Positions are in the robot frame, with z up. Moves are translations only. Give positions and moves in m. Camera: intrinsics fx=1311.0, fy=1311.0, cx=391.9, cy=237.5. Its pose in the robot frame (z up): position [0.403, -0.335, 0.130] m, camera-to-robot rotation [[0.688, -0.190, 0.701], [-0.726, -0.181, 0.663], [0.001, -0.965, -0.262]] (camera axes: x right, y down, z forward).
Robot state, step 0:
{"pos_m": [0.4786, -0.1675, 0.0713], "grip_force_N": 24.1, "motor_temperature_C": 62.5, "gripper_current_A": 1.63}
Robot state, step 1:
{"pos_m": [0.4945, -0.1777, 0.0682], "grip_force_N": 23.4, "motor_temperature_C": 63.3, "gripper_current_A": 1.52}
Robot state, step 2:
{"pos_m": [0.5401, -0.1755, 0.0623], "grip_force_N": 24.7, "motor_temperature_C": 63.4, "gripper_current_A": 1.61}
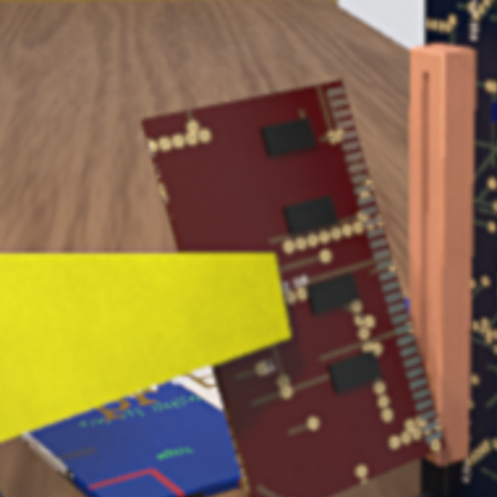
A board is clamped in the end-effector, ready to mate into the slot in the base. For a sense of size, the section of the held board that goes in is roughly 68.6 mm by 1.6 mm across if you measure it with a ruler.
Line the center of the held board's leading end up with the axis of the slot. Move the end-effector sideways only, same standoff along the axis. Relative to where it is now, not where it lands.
[-0.0003, -0.0013, -0.0004]
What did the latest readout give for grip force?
24.7 N
